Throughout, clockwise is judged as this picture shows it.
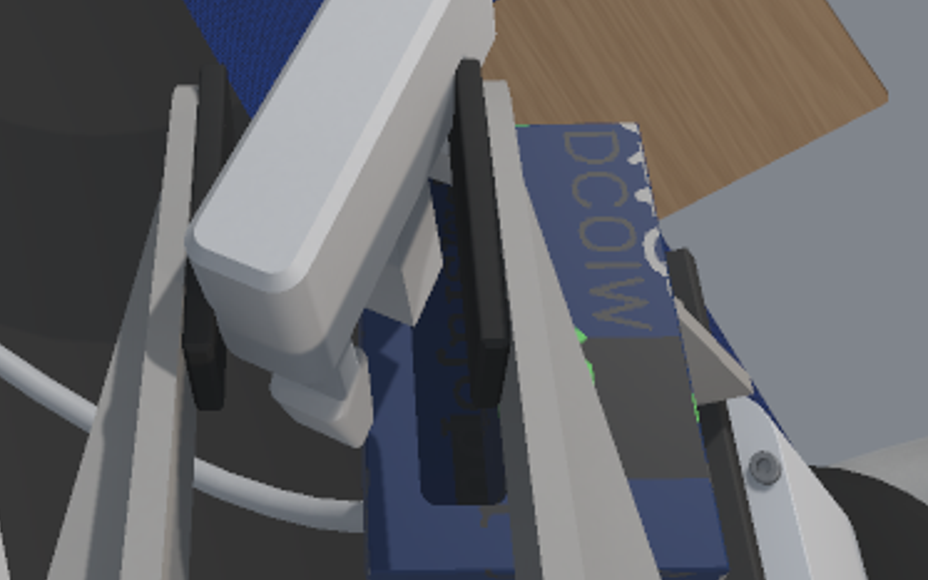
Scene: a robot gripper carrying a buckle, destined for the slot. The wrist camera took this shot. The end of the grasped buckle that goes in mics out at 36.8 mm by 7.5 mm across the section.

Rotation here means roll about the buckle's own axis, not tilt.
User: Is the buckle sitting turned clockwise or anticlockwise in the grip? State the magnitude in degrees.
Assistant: 27° clockwise
